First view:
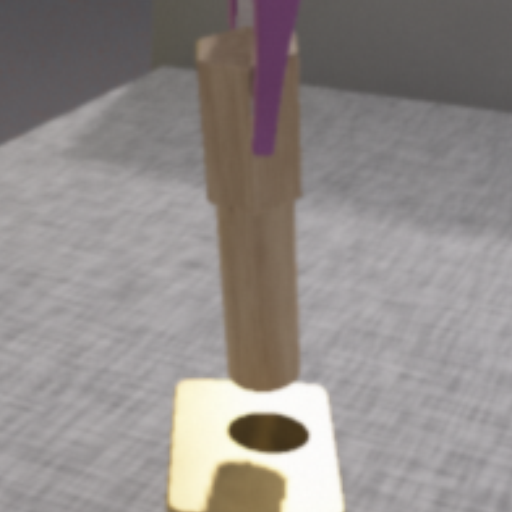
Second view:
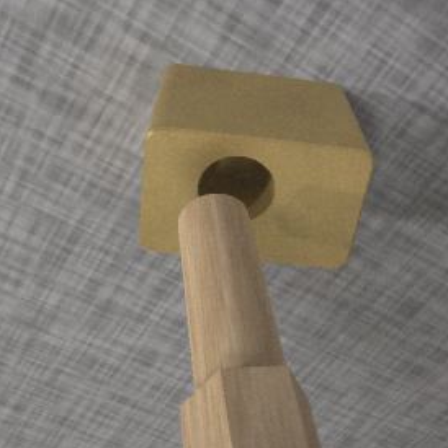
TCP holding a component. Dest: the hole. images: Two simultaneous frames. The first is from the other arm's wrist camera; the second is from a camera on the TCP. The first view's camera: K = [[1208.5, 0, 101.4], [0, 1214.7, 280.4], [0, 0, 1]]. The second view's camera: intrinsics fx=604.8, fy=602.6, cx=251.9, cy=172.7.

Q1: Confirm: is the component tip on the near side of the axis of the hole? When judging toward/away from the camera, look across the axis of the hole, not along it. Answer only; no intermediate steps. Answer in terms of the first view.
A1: no
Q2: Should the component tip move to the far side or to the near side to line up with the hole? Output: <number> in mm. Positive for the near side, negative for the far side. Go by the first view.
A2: 6
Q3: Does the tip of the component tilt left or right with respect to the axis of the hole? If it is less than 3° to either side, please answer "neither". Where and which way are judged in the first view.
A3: right
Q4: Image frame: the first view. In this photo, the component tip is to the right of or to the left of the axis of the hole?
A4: left
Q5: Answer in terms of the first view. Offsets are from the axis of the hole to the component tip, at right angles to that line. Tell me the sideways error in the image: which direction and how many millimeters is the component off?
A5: Left, 2 mm
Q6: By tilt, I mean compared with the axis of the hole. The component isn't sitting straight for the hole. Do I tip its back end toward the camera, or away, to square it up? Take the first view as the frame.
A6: Away
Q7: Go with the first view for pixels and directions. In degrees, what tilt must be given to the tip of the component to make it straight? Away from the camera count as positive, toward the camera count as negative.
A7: -9°
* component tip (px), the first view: x=263, y=371
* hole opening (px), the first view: x=268, y=432
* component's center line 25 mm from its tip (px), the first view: x=259, y=290
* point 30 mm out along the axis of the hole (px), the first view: x=274, y=328
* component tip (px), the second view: x=213, y=221
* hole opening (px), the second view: x=236, y=190
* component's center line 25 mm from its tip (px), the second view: x=226, y=291
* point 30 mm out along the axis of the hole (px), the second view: x=237, y=254
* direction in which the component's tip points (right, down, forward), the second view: [-0.16, -0.58, 0.80]
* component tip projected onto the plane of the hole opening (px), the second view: x=214, y=193
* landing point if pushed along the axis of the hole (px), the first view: x=261, y=420
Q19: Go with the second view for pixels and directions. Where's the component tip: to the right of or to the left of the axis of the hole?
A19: left
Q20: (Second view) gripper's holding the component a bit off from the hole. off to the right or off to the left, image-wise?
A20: to the left
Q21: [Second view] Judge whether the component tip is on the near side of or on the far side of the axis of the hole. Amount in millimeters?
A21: far side, 1 mm
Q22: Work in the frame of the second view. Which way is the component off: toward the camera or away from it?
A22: Away from the camera, 1 mm.
